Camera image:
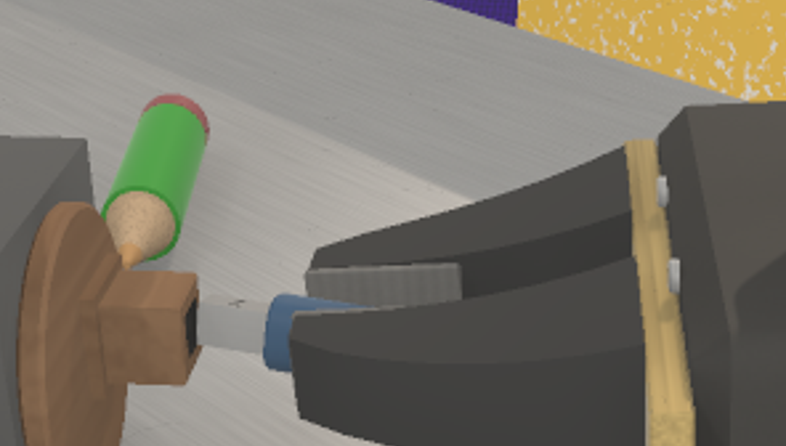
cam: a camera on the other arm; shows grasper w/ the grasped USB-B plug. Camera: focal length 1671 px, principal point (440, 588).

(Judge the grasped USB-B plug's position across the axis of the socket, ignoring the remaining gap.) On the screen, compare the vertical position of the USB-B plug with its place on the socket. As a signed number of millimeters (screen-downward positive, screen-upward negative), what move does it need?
+1.6 mm
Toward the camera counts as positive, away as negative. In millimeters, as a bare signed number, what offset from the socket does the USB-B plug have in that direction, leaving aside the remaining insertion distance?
-4.6
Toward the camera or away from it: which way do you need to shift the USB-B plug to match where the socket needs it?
Toward
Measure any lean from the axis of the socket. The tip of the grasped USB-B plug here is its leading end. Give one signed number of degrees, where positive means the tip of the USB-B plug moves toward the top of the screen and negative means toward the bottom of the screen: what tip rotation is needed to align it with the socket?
-7
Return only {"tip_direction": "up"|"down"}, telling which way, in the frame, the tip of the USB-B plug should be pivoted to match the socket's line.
{"tip_direction": "down"}
